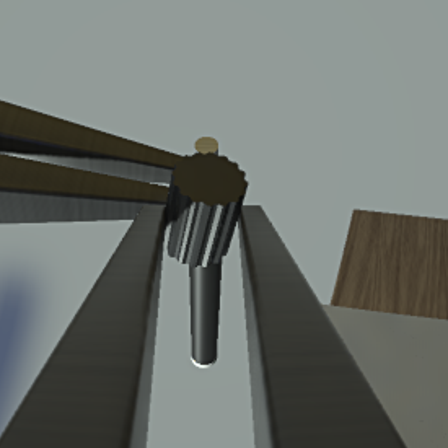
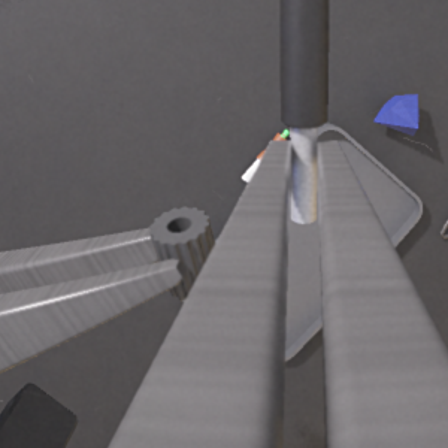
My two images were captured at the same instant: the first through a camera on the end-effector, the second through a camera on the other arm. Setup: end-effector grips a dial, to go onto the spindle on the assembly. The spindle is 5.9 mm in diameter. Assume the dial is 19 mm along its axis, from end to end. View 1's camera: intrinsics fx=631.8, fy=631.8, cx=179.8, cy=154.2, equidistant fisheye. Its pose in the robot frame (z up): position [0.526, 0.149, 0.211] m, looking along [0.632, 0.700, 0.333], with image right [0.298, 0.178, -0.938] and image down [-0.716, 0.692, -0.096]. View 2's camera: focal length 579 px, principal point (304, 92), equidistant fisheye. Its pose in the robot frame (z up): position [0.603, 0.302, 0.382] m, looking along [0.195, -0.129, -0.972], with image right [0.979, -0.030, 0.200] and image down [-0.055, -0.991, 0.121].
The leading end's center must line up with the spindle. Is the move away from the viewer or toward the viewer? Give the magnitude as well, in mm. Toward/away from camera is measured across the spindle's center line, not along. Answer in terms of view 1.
29 mm away

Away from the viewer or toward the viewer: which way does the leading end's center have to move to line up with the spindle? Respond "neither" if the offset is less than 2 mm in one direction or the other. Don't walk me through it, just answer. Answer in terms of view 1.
Away

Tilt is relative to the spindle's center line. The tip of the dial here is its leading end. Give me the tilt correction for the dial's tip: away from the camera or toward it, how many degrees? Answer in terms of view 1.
Away from the camera, 5.5°

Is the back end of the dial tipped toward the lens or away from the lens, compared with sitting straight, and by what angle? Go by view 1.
Away from the lens, 5.5°
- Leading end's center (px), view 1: (195, 240)
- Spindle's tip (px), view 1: (206, 145)
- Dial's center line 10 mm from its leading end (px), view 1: (202, 208)
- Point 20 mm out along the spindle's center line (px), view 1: (206, 83)
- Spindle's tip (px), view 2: (303, 217)
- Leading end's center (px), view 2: (179, 225)
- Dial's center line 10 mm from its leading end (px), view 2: (188, 256)
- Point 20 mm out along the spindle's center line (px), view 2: (303, 287)
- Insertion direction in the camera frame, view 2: [0.00, -0.96, -0.28]
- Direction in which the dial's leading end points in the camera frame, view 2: [-0.10, -0.90, -0.42]
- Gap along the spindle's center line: 3 mm
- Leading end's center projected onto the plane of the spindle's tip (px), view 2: (178, 215)
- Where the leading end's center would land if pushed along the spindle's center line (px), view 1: (195, 246)
